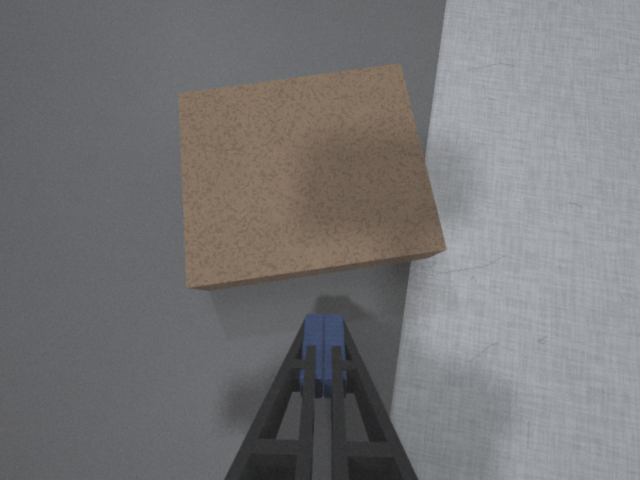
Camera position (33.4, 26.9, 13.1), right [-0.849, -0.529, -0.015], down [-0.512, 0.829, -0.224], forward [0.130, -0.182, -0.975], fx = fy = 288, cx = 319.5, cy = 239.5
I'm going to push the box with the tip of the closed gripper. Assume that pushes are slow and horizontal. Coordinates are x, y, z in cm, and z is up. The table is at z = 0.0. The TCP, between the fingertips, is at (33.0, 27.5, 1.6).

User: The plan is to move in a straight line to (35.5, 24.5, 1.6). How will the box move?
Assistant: It slides along with almost no turn.
